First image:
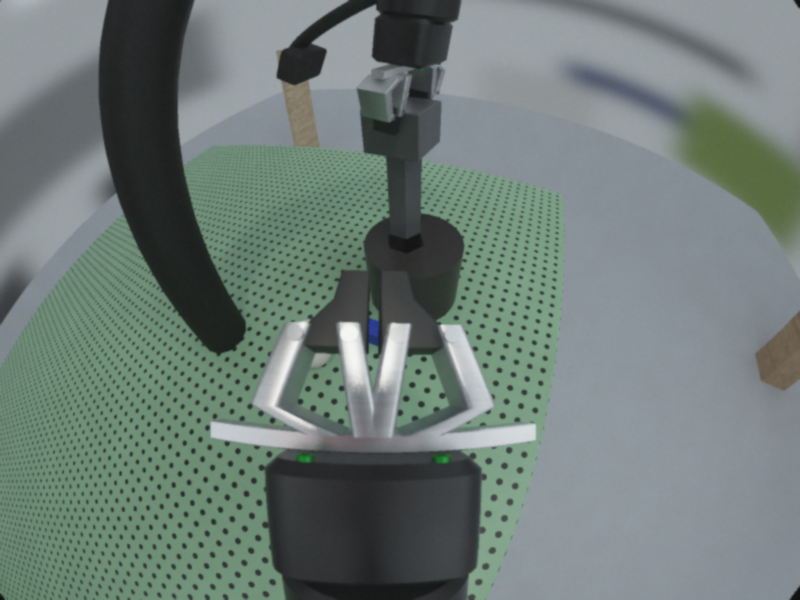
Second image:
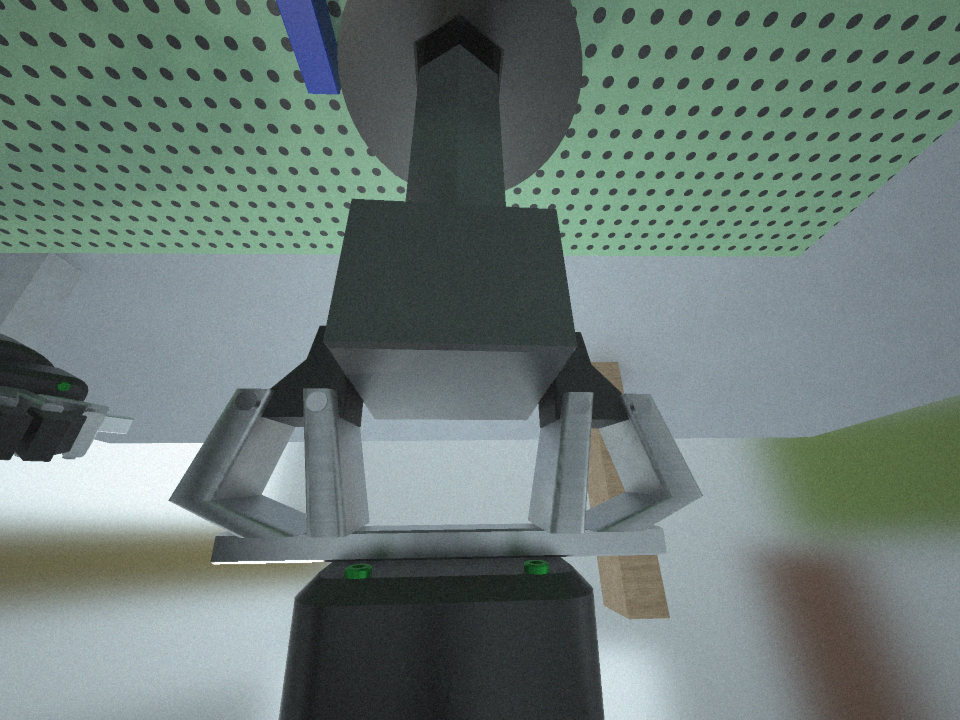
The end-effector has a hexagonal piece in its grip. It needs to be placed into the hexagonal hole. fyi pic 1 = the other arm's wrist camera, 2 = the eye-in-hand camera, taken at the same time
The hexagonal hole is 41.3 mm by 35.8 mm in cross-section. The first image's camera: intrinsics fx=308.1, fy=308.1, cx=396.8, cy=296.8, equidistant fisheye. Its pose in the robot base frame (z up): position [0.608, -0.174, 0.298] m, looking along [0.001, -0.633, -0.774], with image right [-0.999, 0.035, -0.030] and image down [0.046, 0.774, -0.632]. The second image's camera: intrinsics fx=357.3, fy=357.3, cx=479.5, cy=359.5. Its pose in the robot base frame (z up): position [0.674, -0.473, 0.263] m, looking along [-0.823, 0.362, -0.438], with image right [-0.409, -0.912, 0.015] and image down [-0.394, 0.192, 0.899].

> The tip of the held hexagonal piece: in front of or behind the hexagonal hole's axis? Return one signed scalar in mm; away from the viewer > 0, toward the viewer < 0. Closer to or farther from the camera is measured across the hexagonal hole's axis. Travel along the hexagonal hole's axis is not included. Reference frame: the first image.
+0.3
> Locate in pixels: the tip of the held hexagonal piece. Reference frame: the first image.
x=404, y=228
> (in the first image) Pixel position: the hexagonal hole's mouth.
x=405, y=240
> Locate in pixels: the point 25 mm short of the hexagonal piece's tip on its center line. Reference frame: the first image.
x=404, y=209
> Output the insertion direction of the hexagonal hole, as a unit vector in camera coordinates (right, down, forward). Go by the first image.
[0.03, 0.63, 0.77]
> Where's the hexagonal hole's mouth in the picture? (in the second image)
x=458, y=76
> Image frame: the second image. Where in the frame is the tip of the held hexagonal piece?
x=458, y=95
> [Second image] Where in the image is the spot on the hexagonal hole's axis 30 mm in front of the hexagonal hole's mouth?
x=457, y=117
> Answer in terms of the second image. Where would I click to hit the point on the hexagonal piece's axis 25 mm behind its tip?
x=457, y=131
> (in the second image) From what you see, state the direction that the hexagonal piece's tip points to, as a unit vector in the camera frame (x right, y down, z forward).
[-0.02, -0.90, 0.44]
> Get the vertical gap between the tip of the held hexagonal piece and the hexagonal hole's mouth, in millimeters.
15.7
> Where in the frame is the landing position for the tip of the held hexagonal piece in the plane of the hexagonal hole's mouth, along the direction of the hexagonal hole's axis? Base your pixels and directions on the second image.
x=458, y=74
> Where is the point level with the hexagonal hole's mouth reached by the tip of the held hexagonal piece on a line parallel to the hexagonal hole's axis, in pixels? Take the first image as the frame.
x=404, y=240
